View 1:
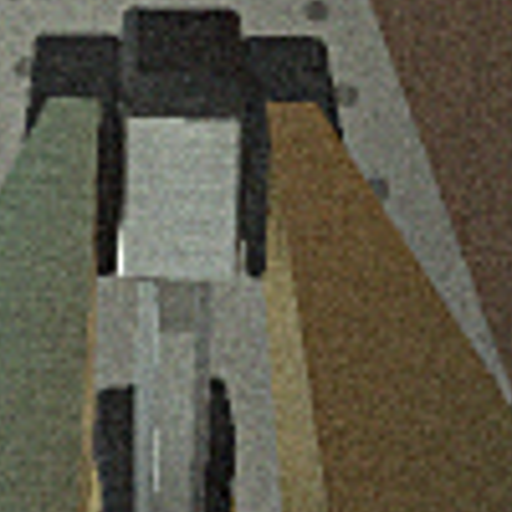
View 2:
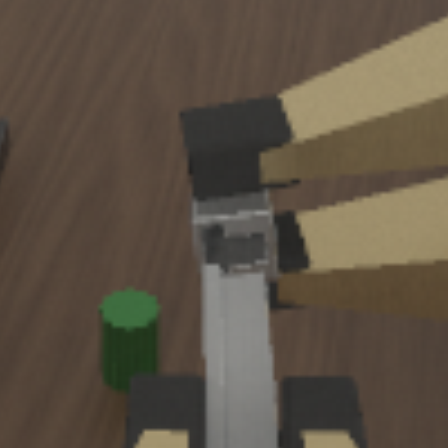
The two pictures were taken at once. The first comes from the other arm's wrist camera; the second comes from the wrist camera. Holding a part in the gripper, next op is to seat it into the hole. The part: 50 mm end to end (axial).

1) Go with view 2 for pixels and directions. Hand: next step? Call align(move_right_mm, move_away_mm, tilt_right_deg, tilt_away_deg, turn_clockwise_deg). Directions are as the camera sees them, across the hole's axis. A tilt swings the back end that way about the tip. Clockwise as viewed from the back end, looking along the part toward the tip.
align(0.0, 0.0, 0, 0, 0)
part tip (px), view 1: (175, 298)
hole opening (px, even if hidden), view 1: (177, 231)
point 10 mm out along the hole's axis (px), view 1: (176, 295)
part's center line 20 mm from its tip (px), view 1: (172, 418)
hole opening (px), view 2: (235, 251)
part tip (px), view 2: (236, 287)
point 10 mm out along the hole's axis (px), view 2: (236, 285)
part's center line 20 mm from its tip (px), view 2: (240, 366)
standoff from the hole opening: 10.5 mm
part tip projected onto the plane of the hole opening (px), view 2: (235, 251)
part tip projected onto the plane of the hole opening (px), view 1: (177, 231)

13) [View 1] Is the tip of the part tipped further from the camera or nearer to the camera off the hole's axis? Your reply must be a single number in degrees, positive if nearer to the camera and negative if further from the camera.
-0.3
